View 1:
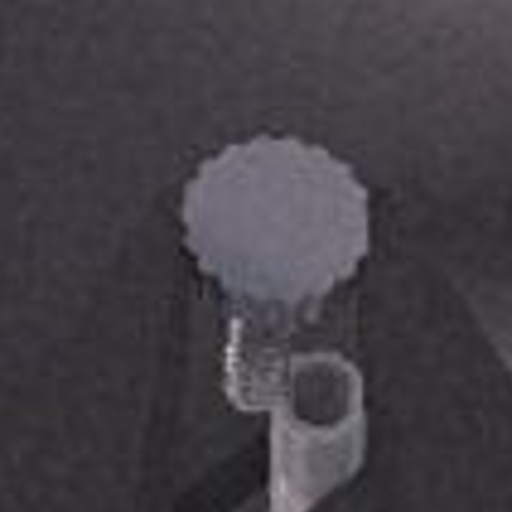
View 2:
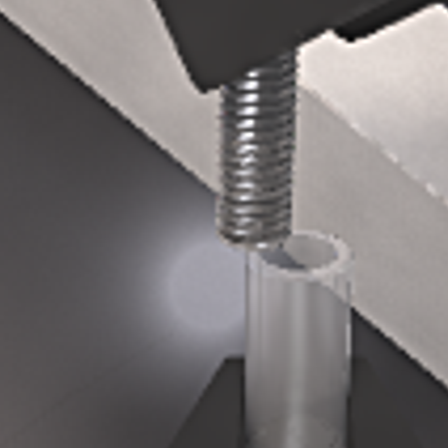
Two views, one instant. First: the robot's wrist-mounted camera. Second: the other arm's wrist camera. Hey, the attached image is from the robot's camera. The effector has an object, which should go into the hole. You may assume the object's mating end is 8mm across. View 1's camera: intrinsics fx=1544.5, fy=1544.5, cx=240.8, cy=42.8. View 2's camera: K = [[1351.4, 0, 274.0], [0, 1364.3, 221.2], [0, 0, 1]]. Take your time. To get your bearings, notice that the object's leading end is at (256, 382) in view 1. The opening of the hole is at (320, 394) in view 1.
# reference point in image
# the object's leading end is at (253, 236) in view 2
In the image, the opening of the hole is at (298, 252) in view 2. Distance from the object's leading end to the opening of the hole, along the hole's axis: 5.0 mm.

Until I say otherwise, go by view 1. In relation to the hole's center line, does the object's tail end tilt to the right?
yes
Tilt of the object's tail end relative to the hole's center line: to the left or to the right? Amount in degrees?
right, 3°
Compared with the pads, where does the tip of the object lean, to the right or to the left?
left
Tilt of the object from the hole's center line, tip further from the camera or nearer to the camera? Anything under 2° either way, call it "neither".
neither
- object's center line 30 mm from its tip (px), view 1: (271, 261)
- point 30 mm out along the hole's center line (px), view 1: (328, 278)
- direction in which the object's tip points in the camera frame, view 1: [-0.04, 0.60, 0.80]
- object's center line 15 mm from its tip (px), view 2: (258, 97)
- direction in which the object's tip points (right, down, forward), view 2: [-0.04, 0.92, 0.39]
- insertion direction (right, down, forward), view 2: [-0.01, 0.90, 0.44]
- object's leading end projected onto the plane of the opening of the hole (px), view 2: (253, 279)
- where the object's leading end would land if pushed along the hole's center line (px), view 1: (256, 400)
